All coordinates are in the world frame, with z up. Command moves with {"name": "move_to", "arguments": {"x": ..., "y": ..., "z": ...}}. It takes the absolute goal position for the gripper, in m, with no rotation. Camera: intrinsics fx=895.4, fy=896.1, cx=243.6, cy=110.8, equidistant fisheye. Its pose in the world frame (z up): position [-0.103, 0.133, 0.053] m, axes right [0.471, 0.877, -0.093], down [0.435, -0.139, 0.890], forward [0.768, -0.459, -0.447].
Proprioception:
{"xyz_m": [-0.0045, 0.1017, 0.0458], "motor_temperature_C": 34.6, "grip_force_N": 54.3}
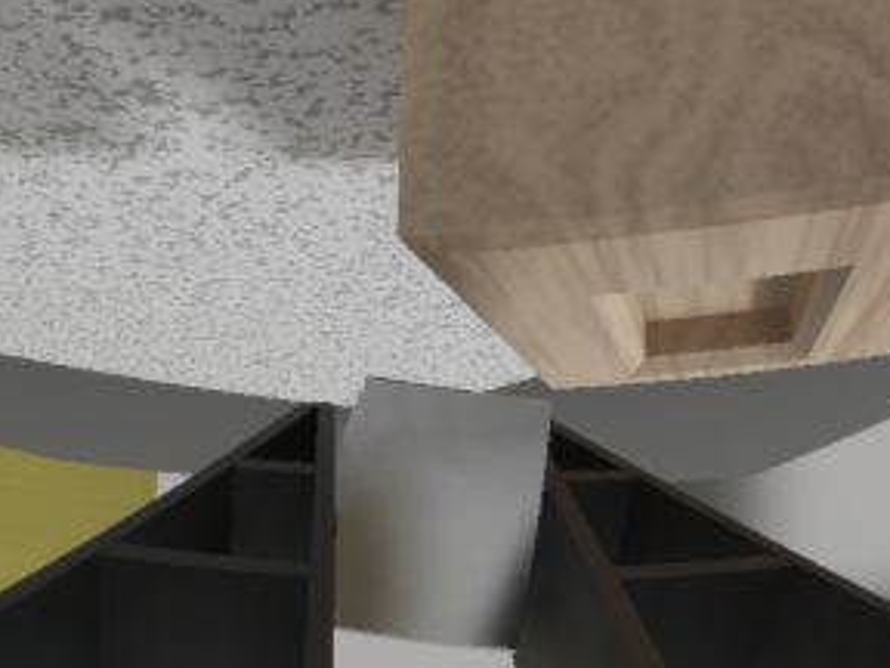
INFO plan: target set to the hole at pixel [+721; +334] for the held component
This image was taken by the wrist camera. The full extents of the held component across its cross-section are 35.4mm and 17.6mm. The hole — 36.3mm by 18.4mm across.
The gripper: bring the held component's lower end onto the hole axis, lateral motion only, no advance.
{"name": "move_to", "arguments": {"x": -0.0064, "y": 0.1333, "z": 0.0458}}
